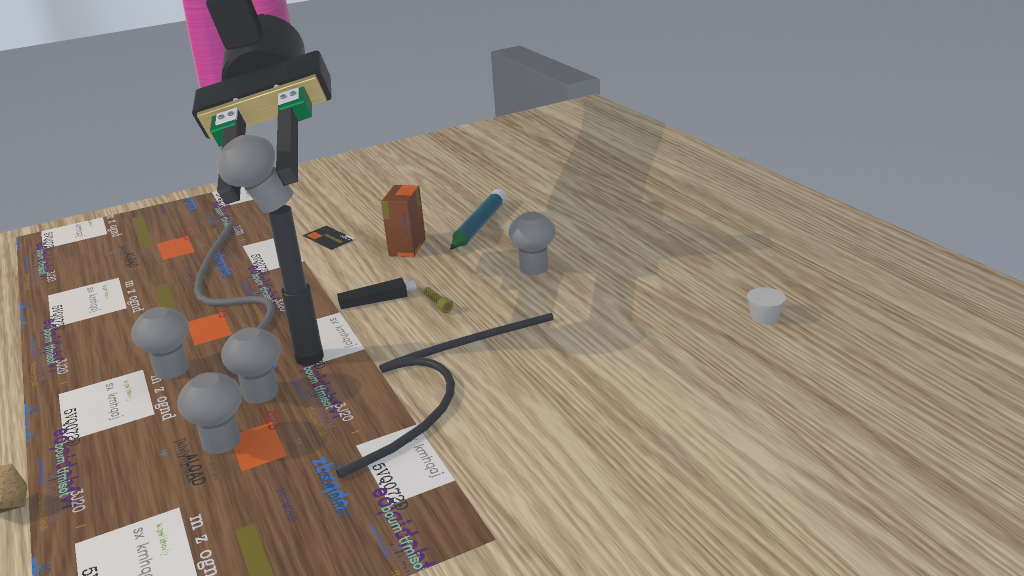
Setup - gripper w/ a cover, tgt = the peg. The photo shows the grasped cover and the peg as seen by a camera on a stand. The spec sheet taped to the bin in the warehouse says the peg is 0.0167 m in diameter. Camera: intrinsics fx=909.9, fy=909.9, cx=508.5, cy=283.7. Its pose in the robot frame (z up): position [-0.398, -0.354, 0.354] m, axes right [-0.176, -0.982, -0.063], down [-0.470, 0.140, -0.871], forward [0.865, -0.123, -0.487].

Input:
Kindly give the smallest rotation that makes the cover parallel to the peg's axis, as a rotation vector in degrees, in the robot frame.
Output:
[25, 1, 0]
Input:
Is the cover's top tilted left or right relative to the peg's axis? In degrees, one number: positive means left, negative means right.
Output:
25
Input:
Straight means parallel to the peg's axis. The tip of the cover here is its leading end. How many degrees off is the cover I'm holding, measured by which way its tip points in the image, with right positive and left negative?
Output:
25°
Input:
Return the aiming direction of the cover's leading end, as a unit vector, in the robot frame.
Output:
[0.01, -0.42, -0.91]
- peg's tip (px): (279,209)
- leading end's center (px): (278,201)
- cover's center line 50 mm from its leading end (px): (235,146)
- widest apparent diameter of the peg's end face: 24 px
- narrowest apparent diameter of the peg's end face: 9 px
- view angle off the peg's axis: 67°
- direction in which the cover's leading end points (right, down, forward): [0.47, 0.72, 0.51]
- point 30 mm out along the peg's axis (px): (271,170)
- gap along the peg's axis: 6 mm
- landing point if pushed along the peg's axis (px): (279,208)
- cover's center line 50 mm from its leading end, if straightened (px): (265,135)
